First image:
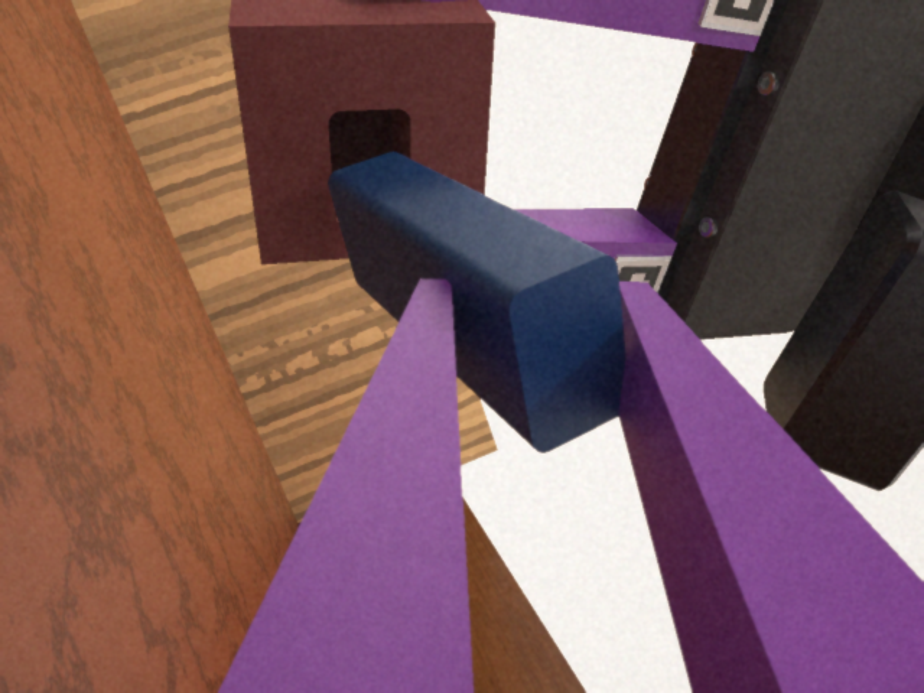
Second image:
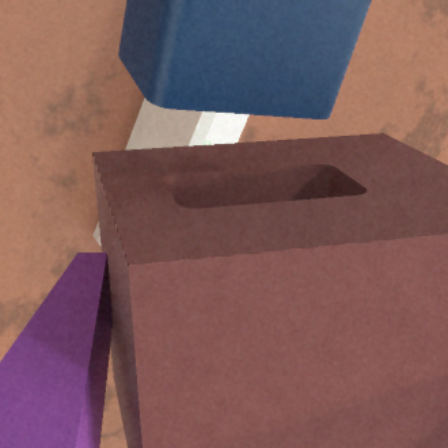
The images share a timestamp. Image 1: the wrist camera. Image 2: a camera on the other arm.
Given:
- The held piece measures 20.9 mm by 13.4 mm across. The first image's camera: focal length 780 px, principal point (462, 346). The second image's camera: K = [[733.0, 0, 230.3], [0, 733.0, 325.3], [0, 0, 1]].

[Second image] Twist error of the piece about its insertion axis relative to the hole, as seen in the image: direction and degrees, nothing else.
counterclockwise 10°

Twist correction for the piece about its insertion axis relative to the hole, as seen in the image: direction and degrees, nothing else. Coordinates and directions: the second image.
clockwise 10°

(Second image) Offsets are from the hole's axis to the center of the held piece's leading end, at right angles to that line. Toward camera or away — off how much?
1.0 mm toward the camera.

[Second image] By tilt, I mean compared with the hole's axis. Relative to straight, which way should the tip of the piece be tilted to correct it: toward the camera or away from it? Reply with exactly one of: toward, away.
toward

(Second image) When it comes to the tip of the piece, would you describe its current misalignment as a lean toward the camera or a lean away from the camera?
Away

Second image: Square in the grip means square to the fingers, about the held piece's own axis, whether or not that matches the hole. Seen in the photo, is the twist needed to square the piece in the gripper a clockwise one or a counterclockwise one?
It's a clockwise twist.

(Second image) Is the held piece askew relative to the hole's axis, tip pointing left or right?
Left

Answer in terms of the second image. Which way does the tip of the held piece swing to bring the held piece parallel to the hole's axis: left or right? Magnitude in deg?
Right, 15°
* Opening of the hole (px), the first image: (371, 169)
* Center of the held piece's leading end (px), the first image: (379, 221)
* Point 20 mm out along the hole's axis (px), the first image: (385, 225)
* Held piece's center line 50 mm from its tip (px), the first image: (539, 333)
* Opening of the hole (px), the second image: (262, 184)
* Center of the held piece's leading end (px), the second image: (225, 85)
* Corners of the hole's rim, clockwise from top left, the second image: (160, 175), (329, 162), (374, 193), (180, 210)
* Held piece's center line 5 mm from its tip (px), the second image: (237, 38)
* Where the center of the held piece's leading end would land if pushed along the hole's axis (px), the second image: (226, 186)
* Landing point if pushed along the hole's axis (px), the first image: (371, 191)

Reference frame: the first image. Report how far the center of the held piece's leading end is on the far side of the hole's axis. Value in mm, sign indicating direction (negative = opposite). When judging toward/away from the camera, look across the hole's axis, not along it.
4.1

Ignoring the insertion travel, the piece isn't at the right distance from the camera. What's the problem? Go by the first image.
It's too far from the camera.
